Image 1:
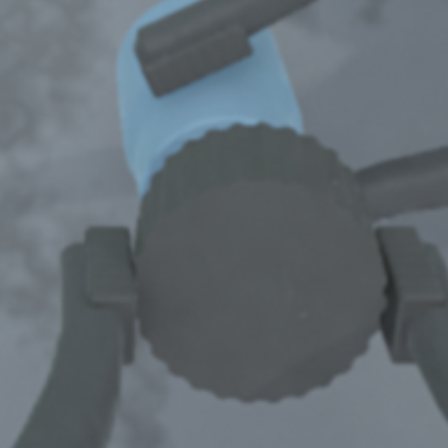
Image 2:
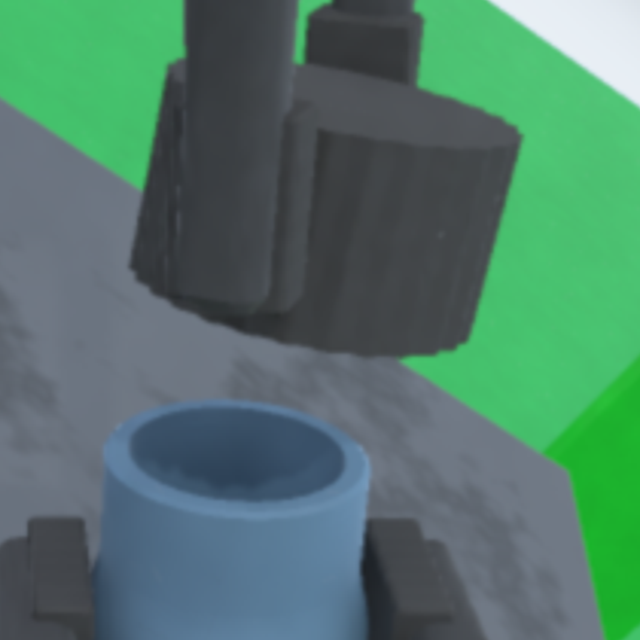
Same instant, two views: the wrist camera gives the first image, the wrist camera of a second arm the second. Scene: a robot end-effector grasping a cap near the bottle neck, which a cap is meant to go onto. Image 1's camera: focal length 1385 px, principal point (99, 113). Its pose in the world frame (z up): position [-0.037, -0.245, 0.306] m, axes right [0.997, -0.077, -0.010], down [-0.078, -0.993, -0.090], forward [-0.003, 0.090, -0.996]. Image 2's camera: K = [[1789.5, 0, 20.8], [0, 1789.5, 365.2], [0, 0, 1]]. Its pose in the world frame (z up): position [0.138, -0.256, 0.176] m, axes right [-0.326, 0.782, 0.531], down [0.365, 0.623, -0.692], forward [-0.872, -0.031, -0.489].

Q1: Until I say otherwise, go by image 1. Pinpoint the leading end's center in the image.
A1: (252, 229)
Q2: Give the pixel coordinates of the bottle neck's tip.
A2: (225, 194)
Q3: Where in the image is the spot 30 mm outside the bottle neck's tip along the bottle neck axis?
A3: (251, 311)
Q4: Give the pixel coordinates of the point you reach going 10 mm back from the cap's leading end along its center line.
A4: (255, 263)
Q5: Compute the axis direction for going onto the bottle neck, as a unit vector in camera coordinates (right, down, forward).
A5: [-0.03, -0.46, 0.89]
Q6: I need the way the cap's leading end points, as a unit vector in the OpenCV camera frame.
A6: [0.07, -0.36, 0.93]
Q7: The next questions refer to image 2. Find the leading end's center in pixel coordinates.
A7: (298, 294)
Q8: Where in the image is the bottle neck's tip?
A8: (236, 451)
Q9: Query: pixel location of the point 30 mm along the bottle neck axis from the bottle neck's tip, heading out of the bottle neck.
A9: (259, 158)
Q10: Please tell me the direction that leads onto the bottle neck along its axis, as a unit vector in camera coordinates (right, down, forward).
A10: [-0.02, 0.92, 0.39]
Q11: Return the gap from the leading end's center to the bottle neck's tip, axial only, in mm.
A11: 18.0
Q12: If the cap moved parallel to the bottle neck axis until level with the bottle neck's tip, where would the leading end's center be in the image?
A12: (283, 467)
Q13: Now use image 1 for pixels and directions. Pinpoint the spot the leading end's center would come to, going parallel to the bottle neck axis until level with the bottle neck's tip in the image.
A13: (236, 164)
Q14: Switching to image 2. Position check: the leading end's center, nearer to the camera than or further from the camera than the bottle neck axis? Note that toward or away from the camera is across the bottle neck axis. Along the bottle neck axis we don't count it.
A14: Nearer
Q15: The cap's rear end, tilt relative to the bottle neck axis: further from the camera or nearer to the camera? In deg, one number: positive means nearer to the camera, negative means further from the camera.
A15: -4
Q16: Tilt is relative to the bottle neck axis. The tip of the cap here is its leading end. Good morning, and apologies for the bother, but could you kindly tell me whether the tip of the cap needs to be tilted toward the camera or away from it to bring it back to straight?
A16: Away
